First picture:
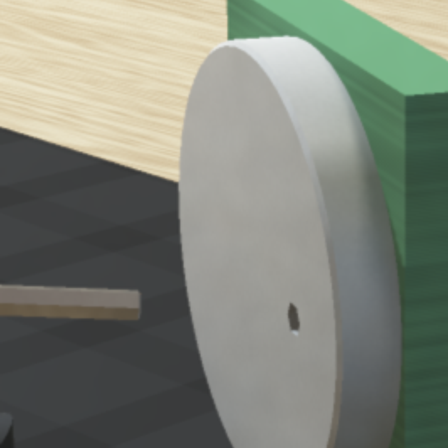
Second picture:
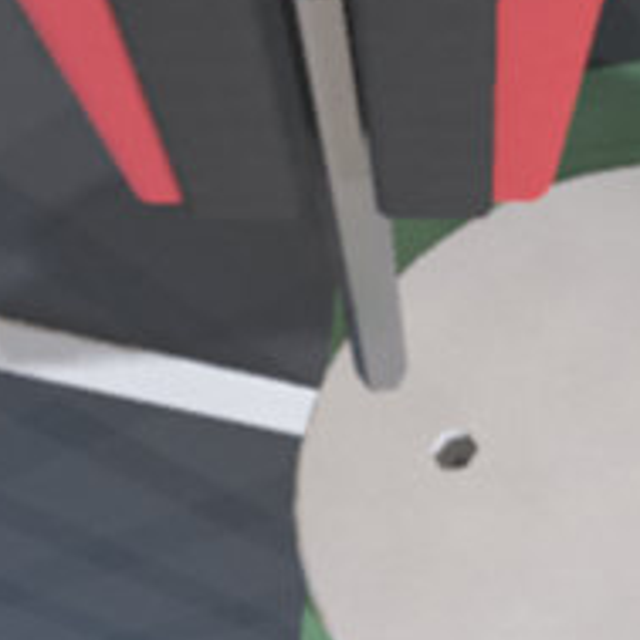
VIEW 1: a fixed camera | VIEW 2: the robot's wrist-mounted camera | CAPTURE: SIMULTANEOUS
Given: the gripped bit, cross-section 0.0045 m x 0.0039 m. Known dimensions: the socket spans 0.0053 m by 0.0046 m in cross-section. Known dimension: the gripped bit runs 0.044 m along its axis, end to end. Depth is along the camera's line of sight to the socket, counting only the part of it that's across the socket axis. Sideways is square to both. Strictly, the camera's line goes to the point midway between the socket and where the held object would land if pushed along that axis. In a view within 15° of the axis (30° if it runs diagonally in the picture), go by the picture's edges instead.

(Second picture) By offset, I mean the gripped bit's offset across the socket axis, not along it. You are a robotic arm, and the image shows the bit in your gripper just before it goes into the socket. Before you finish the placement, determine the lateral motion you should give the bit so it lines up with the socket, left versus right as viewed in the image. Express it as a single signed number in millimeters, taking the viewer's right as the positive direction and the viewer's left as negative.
+2.8 mm
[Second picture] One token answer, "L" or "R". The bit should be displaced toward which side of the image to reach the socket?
R
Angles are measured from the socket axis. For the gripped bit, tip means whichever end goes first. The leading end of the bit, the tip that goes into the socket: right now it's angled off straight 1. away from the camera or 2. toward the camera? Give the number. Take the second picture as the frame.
1
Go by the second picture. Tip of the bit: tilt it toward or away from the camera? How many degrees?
Toward, 11°
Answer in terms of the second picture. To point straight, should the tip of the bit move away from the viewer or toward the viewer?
toward
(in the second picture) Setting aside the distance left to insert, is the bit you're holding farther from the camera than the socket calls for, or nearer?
Nearer
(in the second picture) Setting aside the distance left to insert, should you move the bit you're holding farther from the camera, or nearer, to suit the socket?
Farther
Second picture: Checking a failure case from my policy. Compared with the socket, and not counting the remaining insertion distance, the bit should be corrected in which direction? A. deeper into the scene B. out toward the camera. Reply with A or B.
A
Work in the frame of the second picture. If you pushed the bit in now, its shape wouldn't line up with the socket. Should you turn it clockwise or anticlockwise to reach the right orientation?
Turn it clockwise.
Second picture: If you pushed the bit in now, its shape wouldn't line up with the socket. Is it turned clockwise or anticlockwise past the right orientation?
It's turned anticlockwise past it.
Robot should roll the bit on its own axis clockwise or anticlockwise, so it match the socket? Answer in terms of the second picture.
clockwise
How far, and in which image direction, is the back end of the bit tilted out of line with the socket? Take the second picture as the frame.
9° to the right
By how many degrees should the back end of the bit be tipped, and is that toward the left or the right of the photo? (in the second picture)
9°, toward the left.
